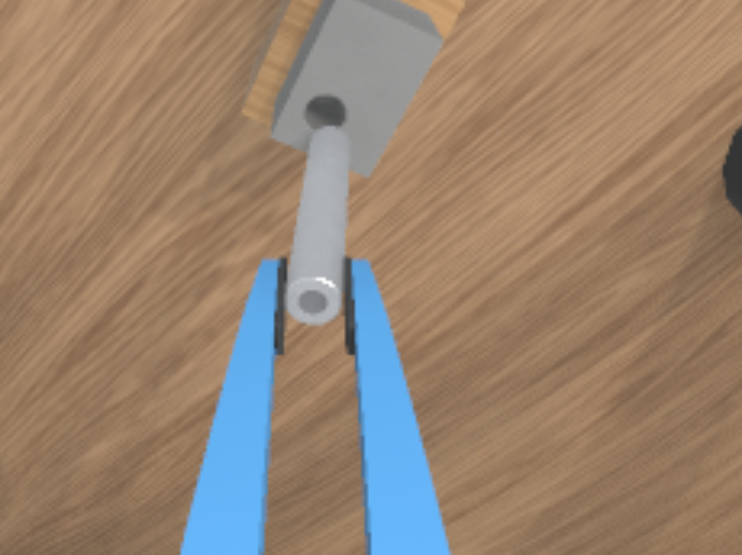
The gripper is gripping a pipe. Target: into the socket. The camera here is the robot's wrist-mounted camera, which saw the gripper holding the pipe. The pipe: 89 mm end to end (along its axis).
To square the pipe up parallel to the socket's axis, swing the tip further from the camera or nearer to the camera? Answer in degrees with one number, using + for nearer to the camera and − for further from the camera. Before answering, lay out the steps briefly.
If it were straight, the pipe would be seen about 25° from end-on
It's seen about 23° from end-on
Its back end leans 25 - 23 = 2° nearer to the camera, so its tip points further from the camera
So: 2
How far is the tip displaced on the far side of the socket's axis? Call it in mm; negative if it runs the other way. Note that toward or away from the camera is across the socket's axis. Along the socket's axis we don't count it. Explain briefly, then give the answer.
Tip at [330, 144], socket at [325, 115]
Gap along the axis ≈ 3.5 mm
Pushed straight in, it lands at [329, 139]
Its miss has a component of 25.1 px further from the camera
Scale that way ≈ 2.78 px/mm
Offset = 25.1 / 2.78 = 9.0 mm
So: 9.0
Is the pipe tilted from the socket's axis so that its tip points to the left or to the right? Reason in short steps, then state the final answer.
Tip at [330, 144]
50 mm back along its center line: [322, 217]
If it were straight, that would be at [333, 222]
The difference has a component of 11.2 px to the left
At about 3.75 px/mm, that's 11.2 / 3.75 = 3.0 mm
Its back end leans asin(3.0 / 50) = 3° that way, so its tip points to the right
So: Right
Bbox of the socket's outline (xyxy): [304, 96, 345, 133]
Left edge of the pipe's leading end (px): [310, 144]
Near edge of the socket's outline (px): [324, 96]
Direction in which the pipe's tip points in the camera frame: [0.06, -0.51, 0.86]
